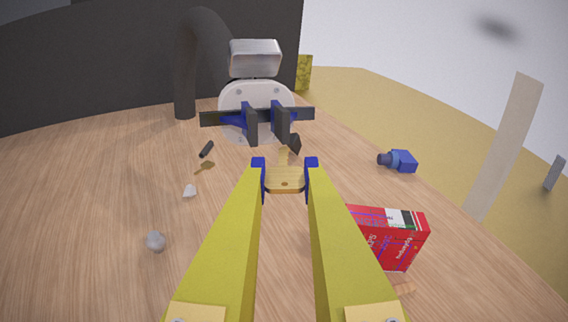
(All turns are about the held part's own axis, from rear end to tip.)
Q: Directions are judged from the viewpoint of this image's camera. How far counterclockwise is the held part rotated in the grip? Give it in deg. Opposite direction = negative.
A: 1.0
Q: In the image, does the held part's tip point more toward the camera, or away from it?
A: away
